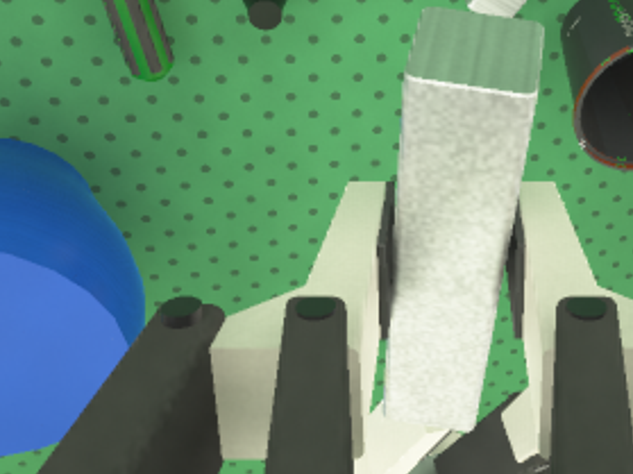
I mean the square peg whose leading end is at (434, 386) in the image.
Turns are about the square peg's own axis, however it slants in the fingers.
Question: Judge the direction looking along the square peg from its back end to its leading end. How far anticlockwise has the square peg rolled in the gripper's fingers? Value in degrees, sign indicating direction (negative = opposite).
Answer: -8
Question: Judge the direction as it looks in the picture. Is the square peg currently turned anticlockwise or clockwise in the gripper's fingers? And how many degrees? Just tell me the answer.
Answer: clockwise, 8°
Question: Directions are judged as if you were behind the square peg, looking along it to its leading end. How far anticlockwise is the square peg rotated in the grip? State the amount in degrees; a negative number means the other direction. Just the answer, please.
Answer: -8
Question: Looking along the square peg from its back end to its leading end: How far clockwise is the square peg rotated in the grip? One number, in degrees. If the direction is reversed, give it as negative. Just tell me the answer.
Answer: +8
